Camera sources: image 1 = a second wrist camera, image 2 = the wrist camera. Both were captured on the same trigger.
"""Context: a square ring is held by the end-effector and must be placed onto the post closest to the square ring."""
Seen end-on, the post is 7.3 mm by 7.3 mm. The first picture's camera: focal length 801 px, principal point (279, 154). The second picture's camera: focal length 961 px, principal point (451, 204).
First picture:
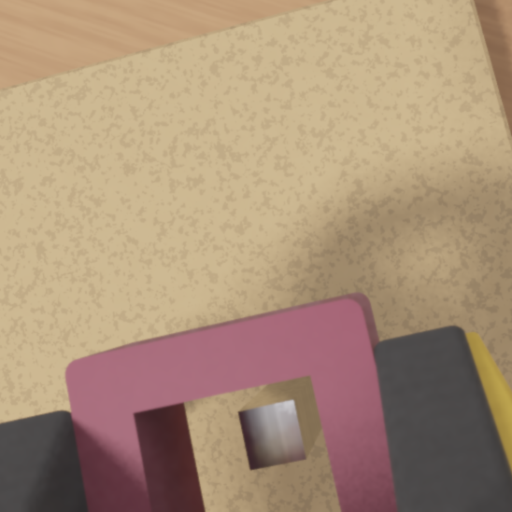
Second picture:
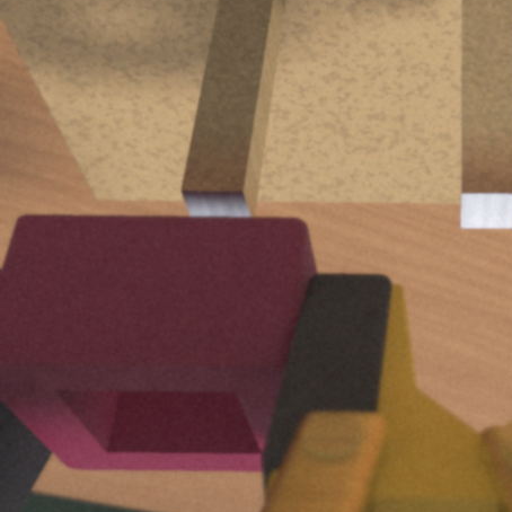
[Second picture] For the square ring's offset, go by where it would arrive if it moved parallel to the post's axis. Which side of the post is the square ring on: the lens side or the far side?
the far side

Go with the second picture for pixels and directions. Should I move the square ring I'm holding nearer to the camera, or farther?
I should move it nearer.

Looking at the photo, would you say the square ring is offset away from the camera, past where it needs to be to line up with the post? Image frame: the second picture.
Yes

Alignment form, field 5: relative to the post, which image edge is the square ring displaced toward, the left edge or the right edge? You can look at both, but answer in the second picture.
Left edge
